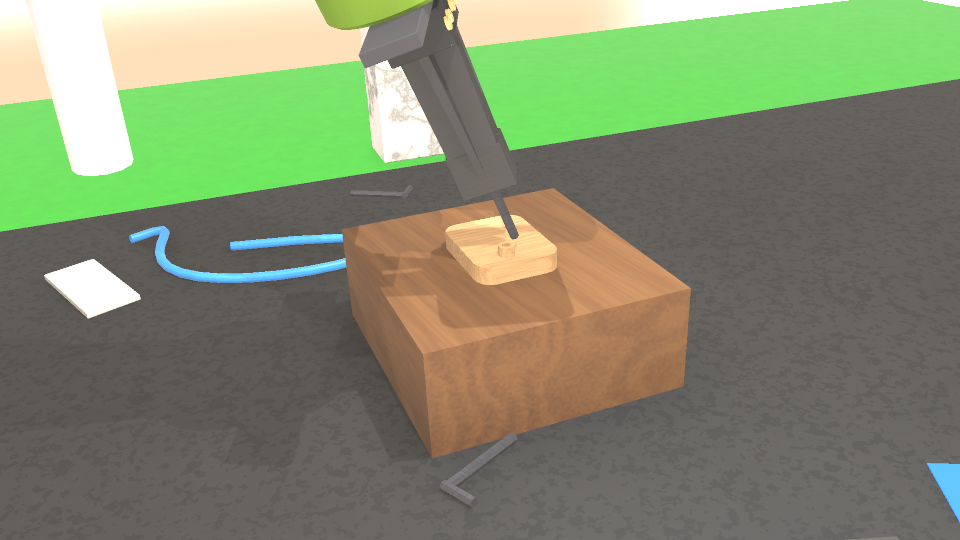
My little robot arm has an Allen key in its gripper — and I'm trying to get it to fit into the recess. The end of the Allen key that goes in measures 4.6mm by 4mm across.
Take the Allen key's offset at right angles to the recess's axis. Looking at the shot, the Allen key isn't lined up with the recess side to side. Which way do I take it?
Left

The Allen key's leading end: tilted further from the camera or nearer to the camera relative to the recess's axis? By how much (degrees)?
9° further

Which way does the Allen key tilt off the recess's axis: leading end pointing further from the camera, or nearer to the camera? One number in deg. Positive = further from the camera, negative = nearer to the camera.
9

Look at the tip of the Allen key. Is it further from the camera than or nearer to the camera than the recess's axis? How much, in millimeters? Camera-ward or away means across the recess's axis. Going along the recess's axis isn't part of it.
7 mm further

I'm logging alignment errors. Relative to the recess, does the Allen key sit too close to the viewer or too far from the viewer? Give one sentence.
It sits too far from the viewer.

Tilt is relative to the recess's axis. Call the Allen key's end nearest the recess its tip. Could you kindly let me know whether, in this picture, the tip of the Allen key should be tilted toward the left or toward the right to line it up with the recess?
The tip should be tilted toward the left.

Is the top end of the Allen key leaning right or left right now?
Left

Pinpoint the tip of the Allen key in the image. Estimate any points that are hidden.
(515, 237)

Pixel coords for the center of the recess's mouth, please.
(506, 244)

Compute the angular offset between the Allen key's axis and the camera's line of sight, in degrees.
58

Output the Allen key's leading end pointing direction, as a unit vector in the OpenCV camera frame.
[0.37, 0.76, 0.54]

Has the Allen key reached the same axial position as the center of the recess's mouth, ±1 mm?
yes

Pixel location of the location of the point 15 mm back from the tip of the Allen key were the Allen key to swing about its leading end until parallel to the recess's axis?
(514, 208)

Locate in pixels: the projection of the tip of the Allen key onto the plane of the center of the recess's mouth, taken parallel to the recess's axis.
(515, 238)
